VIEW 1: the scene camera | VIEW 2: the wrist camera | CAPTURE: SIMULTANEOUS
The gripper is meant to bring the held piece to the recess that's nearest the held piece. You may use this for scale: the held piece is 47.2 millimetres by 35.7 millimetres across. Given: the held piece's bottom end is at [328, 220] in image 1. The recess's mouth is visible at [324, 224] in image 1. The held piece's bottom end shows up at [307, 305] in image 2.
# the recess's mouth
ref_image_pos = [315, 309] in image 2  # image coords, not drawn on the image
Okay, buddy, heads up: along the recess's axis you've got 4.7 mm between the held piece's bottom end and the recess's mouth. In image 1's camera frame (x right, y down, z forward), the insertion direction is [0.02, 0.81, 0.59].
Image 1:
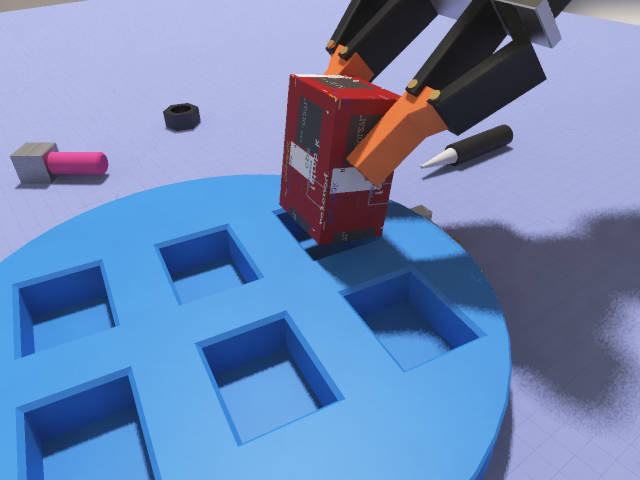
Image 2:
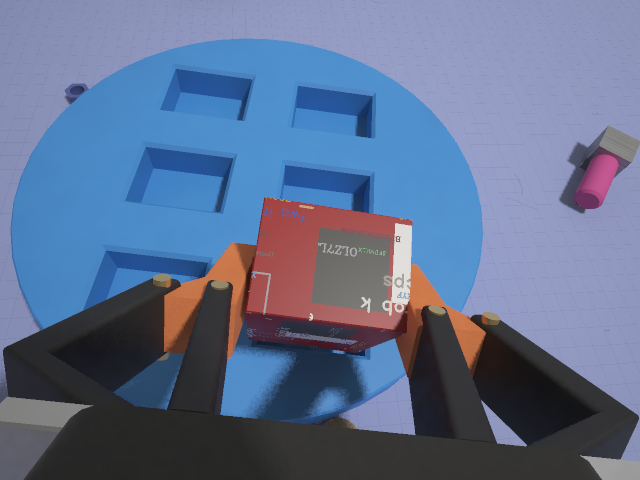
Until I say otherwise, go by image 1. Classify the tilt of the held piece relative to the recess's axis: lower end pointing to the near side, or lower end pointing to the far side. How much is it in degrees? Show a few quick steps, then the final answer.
If it were straight, the held piece would be seen about 57° from end-on
It's seen about 65° from end-on
Its rear end leans 65 - 57 = 8° to the far side, so its lower end points to the near side
Final answer: near side, 8 degrees

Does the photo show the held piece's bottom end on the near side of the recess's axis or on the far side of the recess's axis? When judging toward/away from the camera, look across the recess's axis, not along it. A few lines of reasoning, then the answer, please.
Image 1: lower end at [328, 220], recess at [324, 224]
Image 2: lower end at [307, 305], recess at [315, 309]
Let g be the gap along the axis, d the offset away from image 1's camera, and s the offset to the right in image 1
s ≈ 1.9 mm
In image 1 it looks 2.1 mm out along the axis: 0.83 g + 0.56 d = 2.1
In image 2 it looks -3.6 mm across the axis (right is positive): 0.95 d - 0.32 s = -3.6
Solving: g = 4.7 mm, d = -3.1 mm
Final answer: near side

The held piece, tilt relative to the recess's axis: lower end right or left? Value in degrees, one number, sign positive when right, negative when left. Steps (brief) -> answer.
Lower end at [328, 220]
50 mm back along its center line: [341, 125]
If it were straight, that would be at [327, 129]
The difference has a component of 14.3 px right
At about 2.13 px/mm, that's 14.3 / 2.13 = 6.7 mm
Its rear end leans asin(6.7 / 50) = 8° that way, so its lower end points left
Final answer: -8

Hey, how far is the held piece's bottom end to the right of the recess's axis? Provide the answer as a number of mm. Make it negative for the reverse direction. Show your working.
Lower end at [328, 220], recess at [324, 224]
Gap along the axis ≈ 4.7 mm
Pushed straight in, it lands at [328, 227]
Its miss has a component of 3.6 px right
Scale that way ≈ 1.89 px/mm
Offset = 3.6 / 1.89 = 1.9 mm
Final answer: 1.9
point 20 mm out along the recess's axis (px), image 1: [324, 191]
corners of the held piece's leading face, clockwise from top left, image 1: [279, 204], [336, 198], [381, 236], [318, 245]
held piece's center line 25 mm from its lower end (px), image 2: [315, 293]
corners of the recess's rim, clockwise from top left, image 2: [268, 267], [367, 279], [365, 355], [256, 342]
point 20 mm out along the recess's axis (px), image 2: [319, 292]
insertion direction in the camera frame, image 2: [-0.10, 0.50, 0.86]
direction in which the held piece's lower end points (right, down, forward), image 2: [-0.14, 0.33, 0.93]
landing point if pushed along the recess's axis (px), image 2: [307, 309]
